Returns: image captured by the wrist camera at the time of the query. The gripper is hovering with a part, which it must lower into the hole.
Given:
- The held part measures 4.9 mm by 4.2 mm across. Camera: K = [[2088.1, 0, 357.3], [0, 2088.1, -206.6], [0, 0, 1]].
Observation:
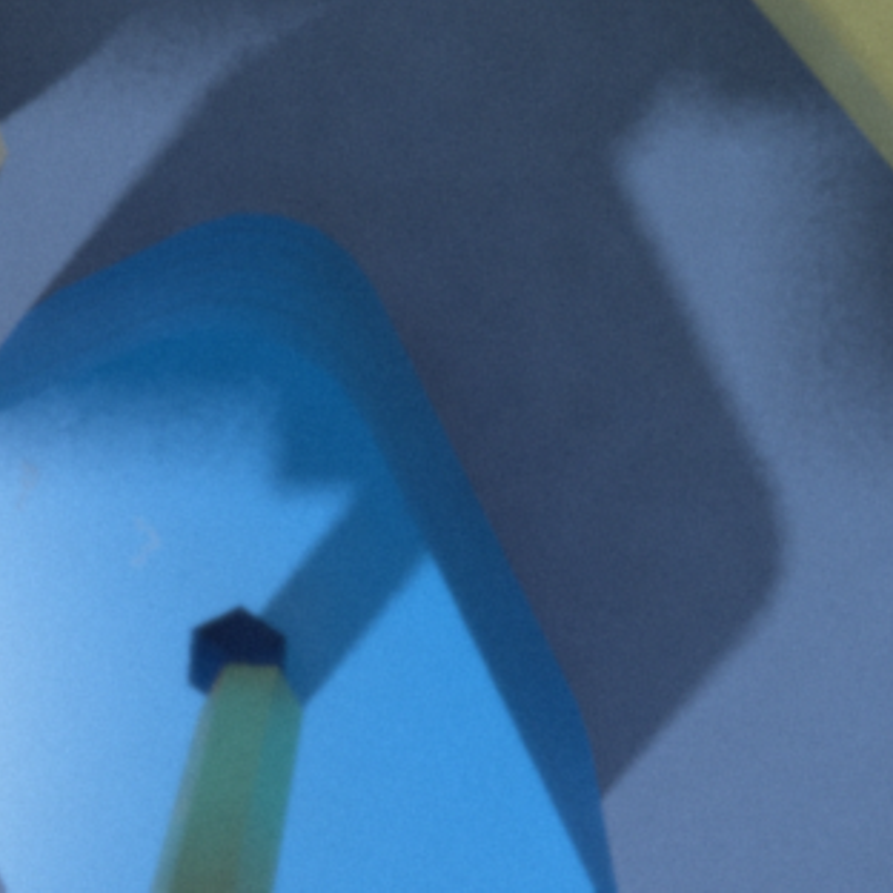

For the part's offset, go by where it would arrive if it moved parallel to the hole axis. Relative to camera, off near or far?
Far

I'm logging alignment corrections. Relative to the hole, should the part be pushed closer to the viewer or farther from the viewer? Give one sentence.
It should be pushed closer to the viewer.

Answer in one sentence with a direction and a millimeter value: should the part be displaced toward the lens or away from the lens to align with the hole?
It should be displaced 1.4 mm toward the lens.

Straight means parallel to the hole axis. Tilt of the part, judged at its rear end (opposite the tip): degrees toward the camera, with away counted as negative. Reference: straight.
-2°

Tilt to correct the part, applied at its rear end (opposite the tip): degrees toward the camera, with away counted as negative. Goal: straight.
2°

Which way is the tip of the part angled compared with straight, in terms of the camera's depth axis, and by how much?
Toward the camera, 2°

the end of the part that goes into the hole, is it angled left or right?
right

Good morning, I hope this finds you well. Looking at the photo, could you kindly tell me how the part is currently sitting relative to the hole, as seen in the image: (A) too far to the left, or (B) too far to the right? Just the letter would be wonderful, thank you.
B

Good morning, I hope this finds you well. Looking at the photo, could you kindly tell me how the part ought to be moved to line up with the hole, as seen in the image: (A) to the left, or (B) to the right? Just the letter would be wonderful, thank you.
A

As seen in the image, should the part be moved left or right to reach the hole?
Left
